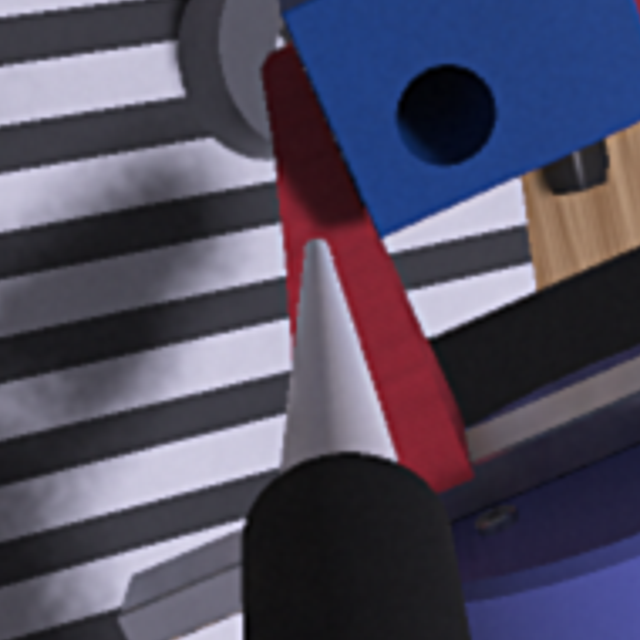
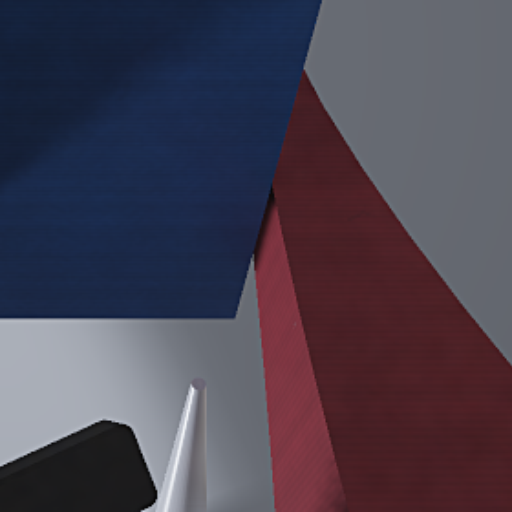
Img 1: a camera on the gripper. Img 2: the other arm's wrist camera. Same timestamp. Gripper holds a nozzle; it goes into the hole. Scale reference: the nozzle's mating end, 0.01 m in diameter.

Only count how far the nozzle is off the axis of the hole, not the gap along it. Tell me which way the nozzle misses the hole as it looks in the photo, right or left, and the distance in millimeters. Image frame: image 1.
Left, 15.2 millimeters
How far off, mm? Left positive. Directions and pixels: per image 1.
15.2 mm
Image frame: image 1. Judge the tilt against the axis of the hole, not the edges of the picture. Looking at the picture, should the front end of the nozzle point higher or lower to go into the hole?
lower
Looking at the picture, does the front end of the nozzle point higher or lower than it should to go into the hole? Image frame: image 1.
higher
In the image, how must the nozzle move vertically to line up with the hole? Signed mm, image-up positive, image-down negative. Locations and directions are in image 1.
+1.5 mm
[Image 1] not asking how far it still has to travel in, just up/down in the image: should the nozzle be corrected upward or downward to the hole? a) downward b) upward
b
